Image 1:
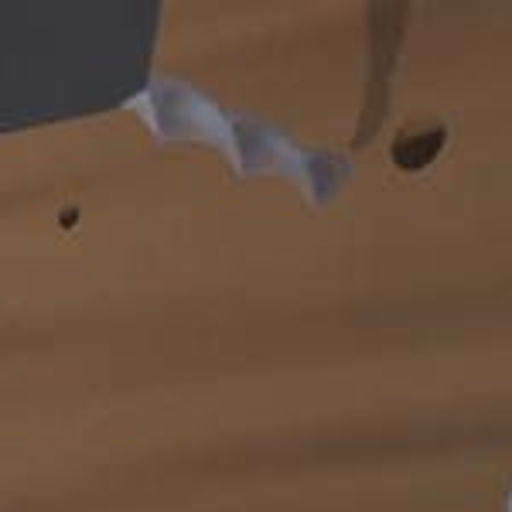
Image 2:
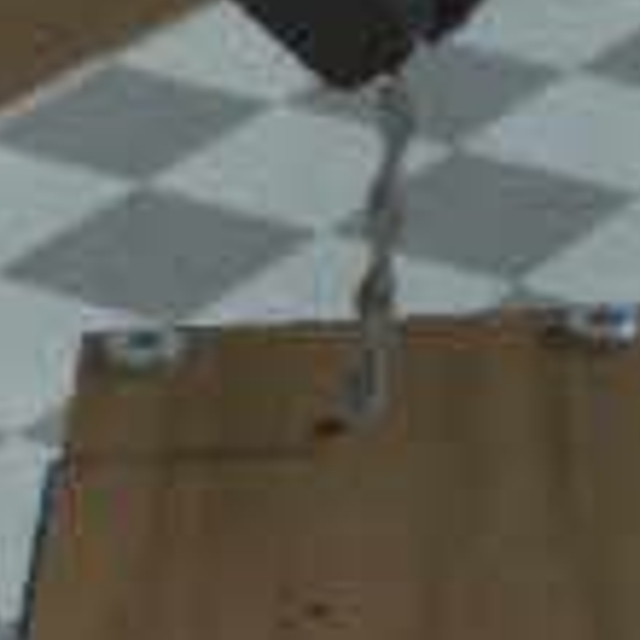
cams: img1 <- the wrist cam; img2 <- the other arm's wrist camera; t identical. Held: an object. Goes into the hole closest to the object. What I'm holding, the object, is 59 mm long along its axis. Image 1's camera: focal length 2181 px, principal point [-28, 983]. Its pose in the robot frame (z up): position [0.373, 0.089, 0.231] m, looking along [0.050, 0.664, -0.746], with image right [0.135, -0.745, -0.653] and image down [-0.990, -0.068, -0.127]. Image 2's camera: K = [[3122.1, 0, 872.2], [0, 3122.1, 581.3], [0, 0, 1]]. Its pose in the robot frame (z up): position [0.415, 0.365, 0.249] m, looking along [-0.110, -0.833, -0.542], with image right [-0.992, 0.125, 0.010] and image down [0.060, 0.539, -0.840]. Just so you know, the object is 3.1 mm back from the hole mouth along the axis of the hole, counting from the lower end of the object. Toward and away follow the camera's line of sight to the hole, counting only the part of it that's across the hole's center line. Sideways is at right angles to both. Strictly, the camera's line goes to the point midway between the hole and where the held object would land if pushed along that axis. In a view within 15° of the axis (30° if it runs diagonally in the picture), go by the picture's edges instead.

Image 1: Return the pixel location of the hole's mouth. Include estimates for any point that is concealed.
[418, 141]
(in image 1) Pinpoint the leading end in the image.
[332, 183]
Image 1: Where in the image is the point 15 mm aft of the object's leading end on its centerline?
[183, 116]
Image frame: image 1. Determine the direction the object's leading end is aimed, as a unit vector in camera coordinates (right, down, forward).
[0.63, -0.06, 0.77]
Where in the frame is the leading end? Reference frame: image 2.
[362, 412]
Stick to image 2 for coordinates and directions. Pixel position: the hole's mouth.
[324, 428]
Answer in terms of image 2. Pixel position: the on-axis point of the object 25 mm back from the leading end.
[399, 101]
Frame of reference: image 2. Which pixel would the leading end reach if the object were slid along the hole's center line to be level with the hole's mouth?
[366, 447]
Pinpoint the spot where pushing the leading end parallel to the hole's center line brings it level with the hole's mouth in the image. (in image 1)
[361, 205]
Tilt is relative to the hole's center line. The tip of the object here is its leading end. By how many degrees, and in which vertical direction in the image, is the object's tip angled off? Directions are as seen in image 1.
6° up
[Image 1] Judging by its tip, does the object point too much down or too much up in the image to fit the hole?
up
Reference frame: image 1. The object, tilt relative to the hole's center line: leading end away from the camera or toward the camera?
Away
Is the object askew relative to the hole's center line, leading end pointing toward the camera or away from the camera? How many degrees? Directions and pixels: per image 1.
Away, 9 deg
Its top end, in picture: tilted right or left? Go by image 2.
right
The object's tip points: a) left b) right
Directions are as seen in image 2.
a
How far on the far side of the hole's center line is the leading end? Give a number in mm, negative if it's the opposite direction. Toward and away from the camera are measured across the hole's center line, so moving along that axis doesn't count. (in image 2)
-3.4
